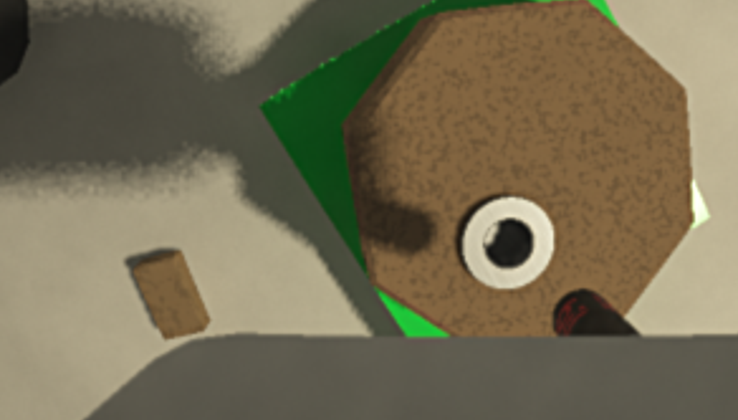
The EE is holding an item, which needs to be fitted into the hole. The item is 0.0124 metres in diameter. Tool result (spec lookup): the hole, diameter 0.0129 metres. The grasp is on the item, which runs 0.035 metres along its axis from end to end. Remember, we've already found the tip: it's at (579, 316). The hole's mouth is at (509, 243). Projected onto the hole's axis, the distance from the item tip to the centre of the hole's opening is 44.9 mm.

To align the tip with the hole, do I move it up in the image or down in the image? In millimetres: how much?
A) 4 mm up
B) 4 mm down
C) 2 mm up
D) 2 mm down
A
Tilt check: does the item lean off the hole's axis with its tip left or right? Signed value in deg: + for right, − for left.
5
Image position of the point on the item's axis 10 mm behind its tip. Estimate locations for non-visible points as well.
(593, 331)
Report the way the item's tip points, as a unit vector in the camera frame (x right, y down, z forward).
[-0.16, -0.20, 0.97]
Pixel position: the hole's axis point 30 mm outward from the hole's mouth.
(543, 277)
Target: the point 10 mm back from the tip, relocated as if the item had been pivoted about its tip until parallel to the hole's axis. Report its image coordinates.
(597, 333)
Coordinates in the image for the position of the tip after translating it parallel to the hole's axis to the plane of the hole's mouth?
(521, 259)
